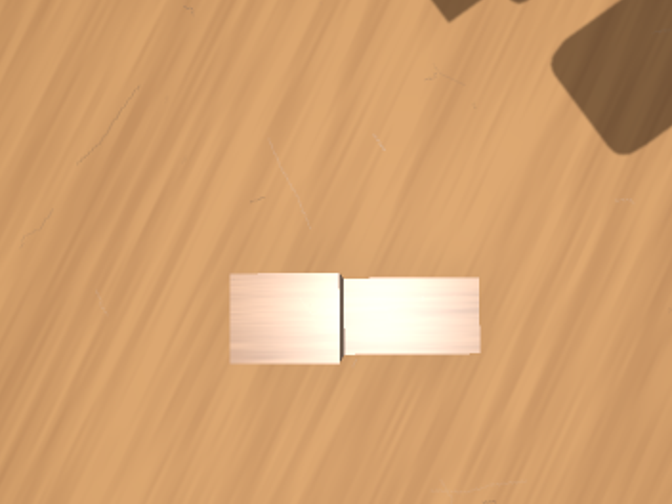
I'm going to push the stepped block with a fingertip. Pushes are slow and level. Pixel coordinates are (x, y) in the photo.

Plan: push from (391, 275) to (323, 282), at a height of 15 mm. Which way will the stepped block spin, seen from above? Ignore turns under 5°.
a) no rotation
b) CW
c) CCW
c

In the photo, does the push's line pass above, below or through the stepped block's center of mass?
Above it

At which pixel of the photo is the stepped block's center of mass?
(321, 316)

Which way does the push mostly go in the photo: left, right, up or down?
left
